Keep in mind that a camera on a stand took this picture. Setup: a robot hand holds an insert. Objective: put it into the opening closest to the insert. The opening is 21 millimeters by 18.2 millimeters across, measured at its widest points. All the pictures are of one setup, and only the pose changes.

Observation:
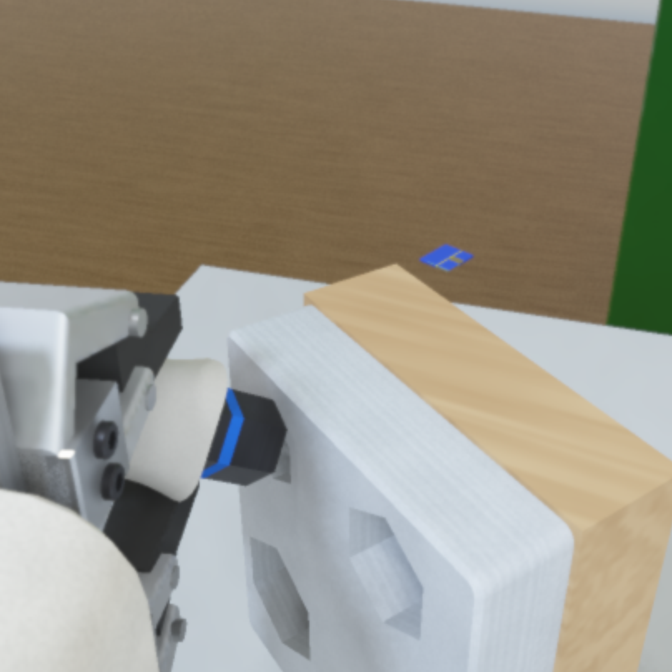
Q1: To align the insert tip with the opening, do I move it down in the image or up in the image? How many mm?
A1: down, 1.0 mm
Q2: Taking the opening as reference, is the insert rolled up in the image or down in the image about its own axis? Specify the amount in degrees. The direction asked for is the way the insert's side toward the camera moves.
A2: up, 22°
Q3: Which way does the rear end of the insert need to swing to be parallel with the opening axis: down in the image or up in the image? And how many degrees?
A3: down, 29°
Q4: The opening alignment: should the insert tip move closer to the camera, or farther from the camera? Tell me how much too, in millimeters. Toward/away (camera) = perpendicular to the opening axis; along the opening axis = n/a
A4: farther, 10.5 mm
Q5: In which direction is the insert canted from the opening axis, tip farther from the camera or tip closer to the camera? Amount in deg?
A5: farther, 18°
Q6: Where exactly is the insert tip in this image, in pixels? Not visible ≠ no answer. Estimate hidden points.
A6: [262, 443]
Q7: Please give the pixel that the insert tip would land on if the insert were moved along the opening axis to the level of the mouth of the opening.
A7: [284, 434]
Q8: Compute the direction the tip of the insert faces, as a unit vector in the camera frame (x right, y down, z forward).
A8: [0.72, 0.30, 0.63]

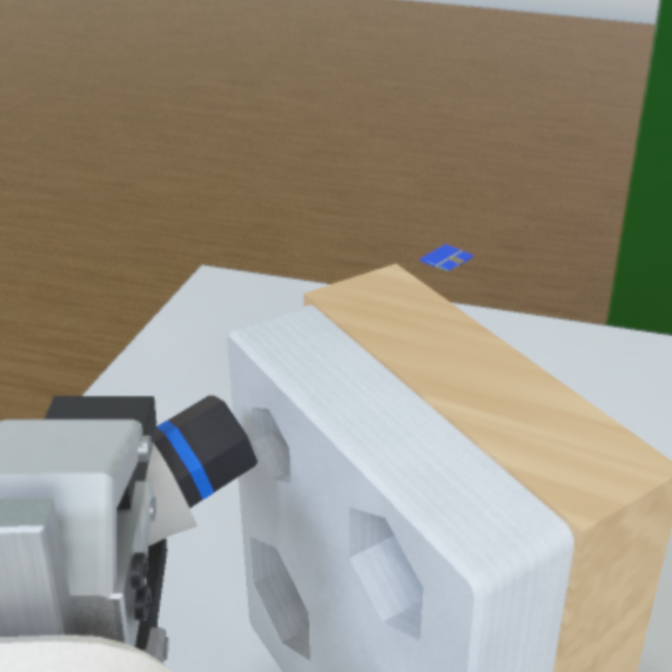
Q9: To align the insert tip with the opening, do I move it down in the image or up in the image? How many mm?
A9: down, 6.6 mm
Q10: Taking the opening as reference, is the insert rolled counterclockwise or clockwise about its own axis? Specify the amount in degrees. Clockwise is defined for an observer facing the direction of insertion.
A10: clockwise, 4°
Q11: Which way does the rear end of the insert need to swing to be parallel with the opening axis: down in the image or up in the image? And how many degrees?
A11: up, 11°
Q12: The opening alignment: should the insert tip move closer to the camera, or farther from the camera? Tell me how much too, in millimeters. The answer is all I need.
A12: farther, 4.2 mm
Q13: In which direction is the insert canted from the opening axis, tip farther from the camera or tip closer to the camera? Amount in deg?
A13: closer, 9°
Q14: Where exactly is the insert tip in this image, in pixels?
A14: [235, 427]
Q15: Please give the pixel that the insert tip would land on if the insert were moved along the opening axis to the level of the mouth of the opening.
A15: [266, 415]
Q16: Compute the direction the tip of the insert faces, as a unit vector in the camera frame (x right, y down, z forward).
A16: [0.78, -0.48, 0.41]

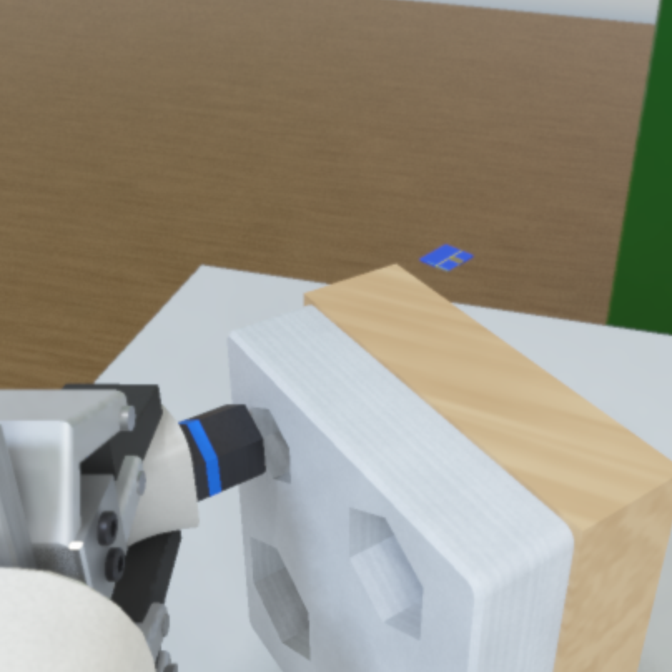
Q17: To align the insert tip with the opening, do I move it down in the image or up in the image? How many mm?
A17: down, 3.7 mm
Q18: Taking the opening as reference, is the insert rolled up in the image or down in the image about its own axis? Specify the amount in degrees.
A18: up, 3°
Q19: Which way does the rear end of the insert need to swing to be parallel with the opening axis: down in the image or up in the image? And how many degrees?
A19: 0°
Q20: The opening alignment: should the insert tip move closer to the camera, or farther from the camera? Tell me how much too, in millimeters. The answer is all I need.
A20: closer, 3.1 mm
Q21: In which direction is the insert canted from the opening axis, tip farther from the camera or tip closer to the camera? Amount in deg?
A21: 0°
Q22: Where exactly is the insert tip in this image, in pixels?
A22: [248, 436]
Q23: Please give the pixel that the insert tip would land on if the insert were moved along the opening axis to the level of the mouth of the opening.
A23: [261, 431]
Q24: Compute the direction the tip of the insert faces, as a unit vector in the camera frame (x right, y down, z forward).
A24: [0.79, -0.27, 0.54]
